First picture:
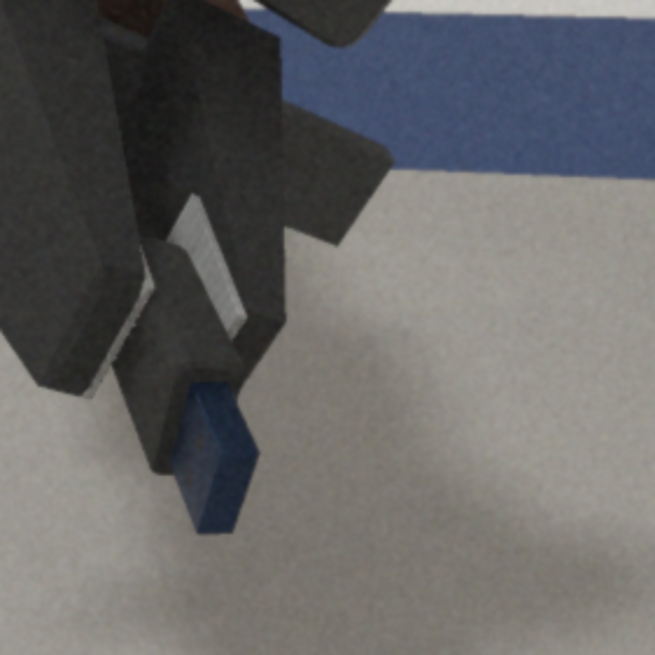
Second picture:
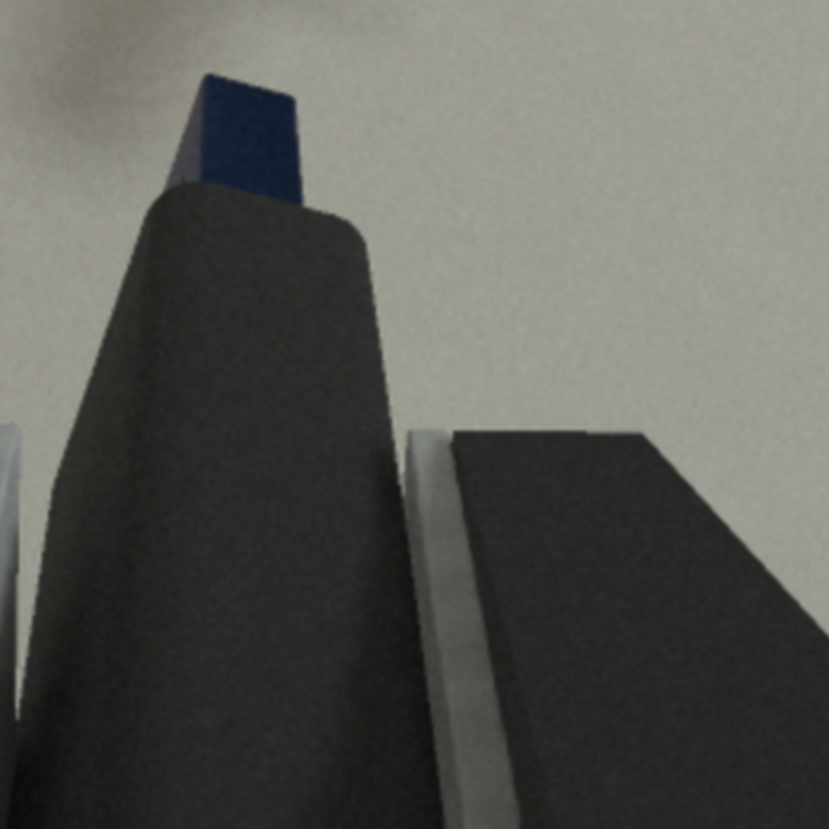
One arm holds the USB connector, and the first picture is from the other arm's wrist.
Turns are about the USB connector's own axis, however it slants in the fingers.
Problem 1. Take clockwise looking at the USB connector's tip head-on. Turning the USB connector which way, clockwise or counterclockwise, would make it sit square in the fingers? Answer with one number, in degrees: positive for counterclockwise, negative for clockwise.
-15
